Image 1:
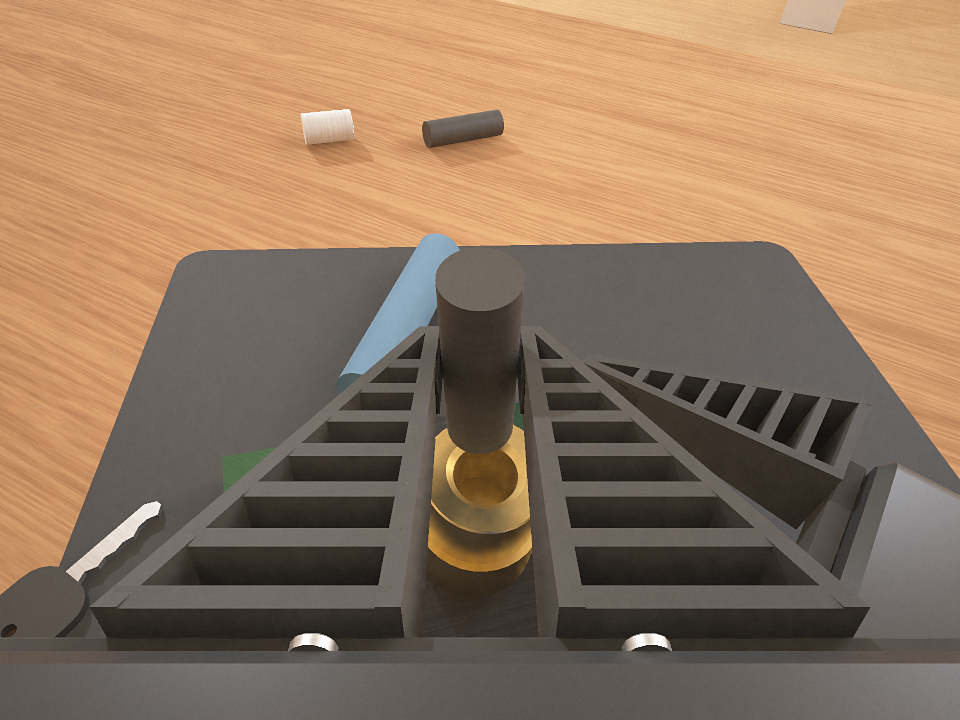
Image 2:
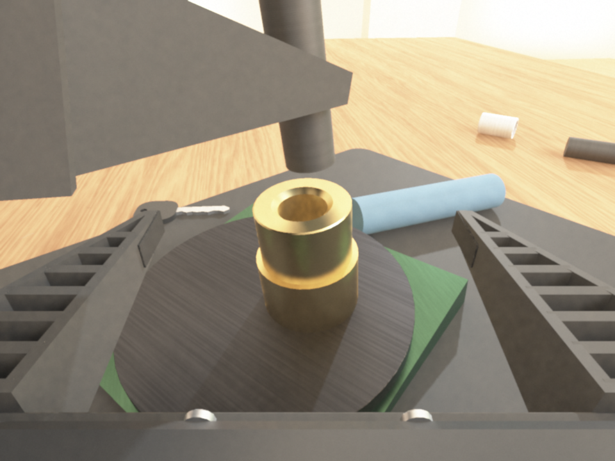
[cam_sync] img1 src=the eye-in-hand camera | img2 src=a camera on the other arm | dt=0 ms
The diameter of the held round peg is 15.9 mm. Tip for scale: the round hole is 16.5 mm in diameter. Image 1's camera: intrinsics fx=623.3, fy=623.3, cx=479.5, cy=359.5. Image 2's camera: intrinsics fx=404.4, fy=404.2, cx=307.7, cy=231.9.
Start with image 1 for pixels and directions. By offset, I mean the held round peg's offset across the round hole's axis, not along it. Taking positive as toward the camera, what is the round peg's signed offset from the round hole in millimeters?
-5.9 mm

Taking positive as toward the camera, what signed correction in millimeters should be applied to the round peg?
+5.9 mm

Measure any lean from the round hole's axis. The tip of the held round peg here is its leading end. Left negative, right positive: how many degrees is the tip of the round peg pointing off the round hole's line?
4.9°

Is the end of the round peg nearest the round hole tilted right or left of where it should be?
right

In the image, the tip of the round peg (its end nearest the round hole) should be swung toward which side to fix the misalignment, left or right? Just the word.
left

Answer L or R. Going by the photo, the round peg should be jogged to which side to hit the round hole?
R
